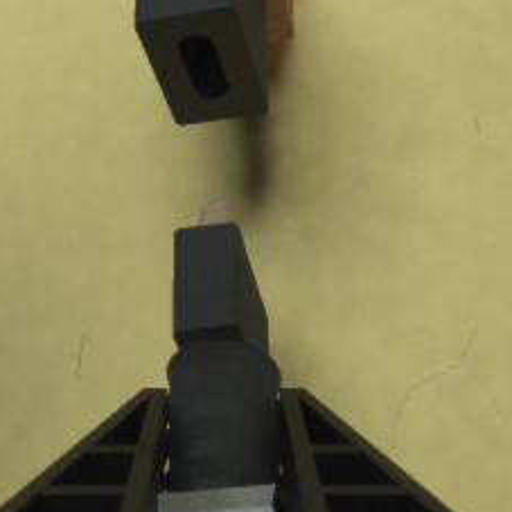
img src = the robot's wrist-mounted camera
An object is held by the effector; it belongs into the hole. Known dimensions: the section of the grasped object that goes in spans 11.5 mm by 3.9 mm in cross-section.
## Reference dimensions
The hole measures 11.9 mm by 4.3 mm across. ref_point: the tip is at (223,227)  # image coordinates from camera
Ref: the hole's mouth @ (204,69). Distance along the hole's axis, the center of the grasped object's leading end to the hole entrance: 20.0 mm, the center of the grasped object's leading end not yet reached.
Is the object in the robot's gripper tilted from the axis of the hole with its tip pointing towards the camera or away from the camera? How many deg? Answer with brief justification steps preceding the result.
Tip at (223,227)
30 mm back along its center line: (224,456)
If it were straight, that would be at (223,460)
The difference has a component of 4.0 px towards the camera
At about 3.76 px/mm, that's 4.0 / 3.76 = 1.1 mm
Its rear end leans asin(1.1 / 30) = 2° that way, so its tip points away from the camera
Answer: 2° away

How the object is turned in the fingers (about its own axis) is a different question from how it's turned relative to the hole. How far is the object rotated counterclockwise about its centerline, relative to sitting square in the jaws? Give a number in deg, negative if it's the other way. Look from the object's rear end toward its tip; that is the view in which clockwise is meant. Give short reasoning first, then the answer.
Across its tip, its midline runs from (208,229) to (238,225)
Square in the fingers, that would run from (207,227) to (238,227)
So it's rolled about 11° counterclockwise
Answer: 11

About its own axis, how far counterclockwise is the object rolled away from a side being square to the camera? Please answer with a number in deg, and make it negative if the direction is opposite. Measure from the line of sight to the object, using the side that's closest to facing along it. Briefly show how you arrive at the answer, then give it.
Across its tip, its midline runs from (208,229) to (238,225)
Square to the camera, that would run from (207,227) to (238,227)
So it's rolled about 11° counterclockwise
Answer: 11

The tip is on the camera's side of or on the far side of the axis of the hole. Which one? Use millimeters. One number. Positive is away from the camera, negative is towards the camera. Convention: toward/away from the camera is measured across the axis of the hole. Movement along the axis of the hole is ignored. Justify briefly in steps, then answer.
Tip at (223,227), hole at (204,69)
Gap along the axis ≈ 20.0 mm
Pushed straight in, it lands at (223,94)
Its miss has a component of 24.4 px away from the camera
Scale that way ≈ 5.34 px/mm
Offset = 24.4 / 5.34 = 4.6 mm
Answer: 4.6

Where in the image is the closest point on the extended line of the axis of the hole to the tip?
(202,205)
